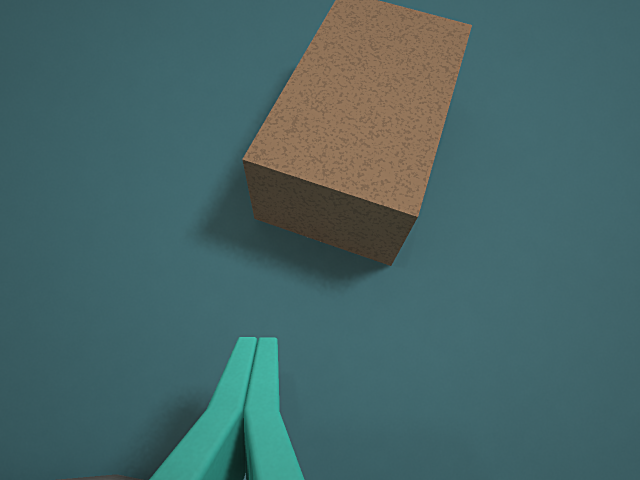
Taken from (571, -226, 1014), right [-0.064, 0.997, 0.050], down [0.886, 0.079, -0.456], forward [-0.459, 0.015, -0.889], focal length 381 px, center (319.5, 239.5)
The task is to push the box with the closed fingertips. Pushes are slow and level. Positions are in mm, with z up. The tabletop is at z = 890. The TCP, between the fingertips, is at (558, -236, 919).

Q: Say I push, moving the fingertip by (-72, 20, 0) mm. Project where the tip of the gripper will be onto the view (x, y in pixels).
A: (351, 142)

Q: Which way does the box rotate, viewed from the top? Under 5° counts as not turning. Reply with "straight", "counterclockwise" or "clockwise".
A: straight
